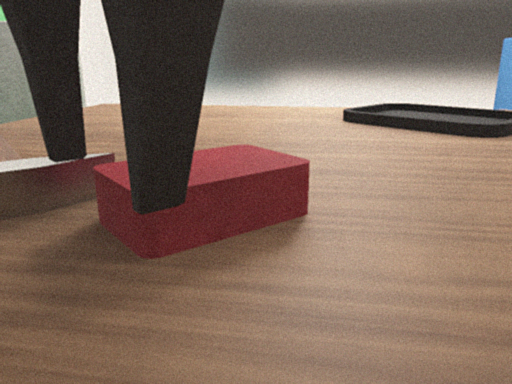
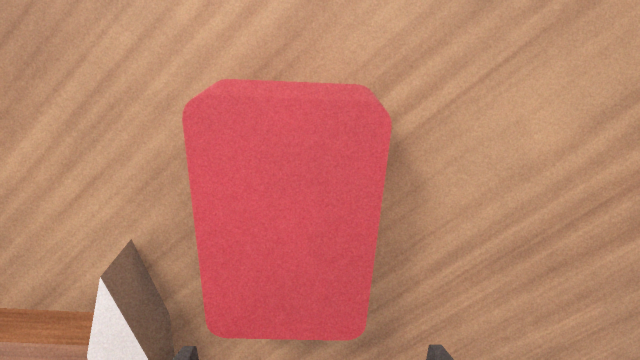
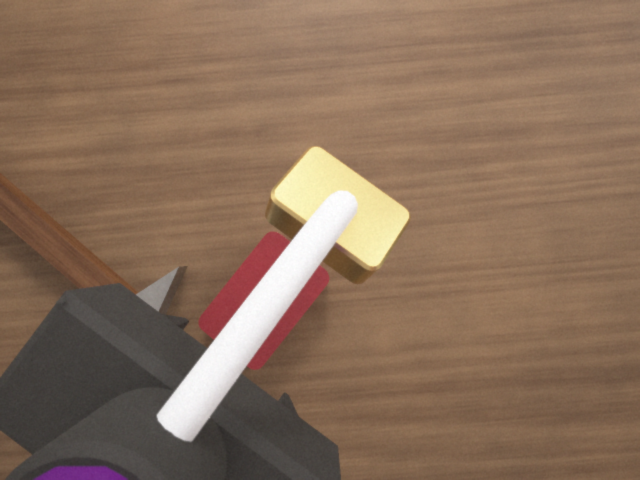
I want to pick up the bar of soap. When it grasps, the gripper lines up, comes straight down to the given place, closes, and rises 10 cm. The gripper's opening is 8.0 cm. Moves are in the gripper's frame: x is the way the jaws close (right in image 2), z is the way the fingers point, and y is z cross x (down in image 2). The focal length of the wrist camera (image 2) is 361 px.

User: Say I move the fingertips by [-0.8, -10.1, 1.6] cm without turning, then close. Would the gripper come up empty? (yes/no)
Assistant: yes

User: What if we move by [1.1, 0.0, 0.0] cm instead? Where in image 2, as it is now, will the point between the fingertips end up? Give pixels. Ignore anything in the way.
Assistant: [345, 356]
